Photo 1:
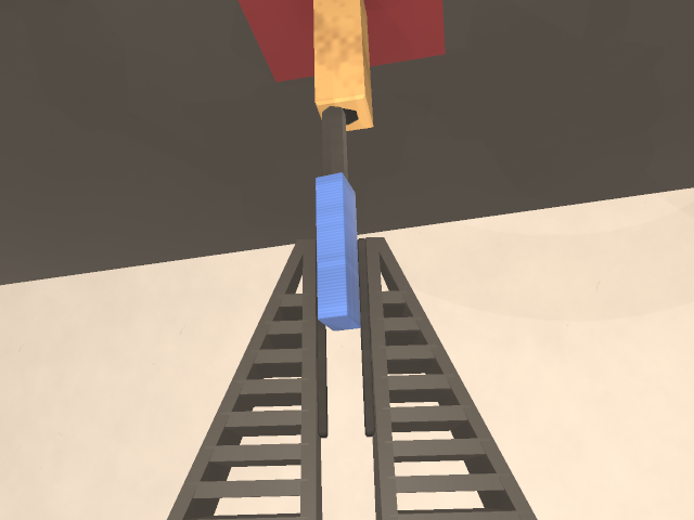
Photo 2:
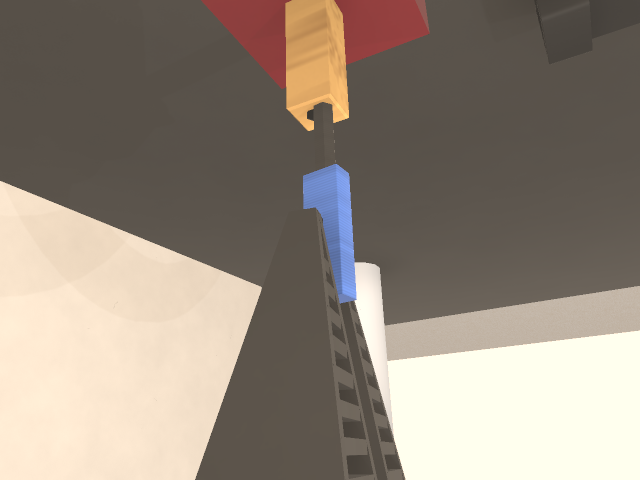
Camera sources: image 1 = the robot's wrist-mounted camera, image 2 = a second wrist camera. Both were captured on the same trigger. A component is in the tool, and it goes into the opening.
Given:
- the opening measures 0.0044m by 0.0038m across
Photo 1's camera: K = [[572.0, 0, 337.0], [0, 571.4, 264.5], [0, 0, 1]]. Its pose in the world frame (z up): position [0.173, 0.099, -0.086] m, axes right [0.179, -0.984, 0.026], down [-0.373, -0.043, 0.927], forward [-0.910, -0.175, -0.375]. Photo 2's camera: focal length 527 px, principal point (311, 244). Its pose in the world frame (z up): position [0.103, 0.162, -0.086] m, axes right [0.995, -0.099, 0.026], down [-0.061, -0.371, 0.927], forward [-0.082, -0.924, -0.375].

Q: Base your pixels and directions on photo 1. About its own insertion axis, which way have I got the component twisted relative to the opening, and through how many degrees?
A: Counterclockwise, through 7 degrees.
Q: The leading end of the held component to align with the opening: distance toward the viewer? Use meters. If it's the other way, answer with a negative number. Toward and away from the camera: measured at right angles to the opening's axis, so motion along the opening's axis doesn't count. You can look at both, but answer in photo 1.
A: -0.0014
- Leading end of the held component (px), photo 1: (333, 112)
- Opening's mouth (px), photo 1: (345, 116)
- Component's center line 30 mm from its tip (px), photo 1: (339, 288)
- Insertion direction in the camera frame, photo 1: [-0.03, -0.93, 0.37]
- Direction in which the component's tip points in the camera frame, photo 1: [-0.03, -0.93, 0.38]
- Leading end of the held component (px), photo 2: (323, 108)
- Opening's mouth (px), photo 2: (318, 114)
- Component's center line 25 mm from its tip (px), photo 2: (328, 239)
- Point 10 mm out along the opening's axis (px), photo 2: (320, 163)
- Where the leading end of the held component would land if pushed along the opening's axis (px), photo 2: (323, 107)
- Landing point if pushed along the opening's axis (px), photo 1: (333, 111)
